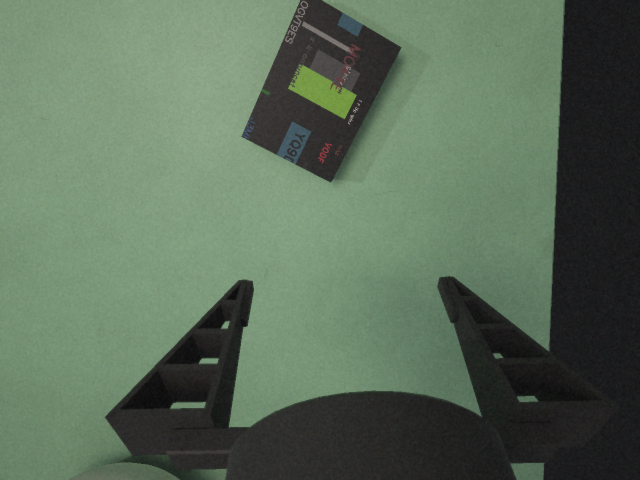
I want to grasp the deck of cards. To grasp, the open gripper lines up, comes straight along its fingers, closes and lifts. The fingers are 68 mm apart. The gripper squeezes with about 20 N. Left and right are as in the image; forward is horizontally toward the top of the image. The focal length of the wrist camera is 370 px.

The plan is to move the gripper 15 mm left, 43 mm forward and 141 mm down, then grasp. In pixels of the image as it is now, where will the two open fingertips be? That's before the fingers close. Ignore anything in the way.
[260, 144] and [358, 142]

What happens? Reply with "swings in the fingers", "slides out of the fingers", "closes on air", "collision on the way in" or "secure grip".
collision on the way in

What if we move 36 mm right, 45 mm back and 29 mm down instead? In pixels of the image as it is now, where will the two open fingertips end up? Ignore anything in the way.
[342, 343] and [483, 341]
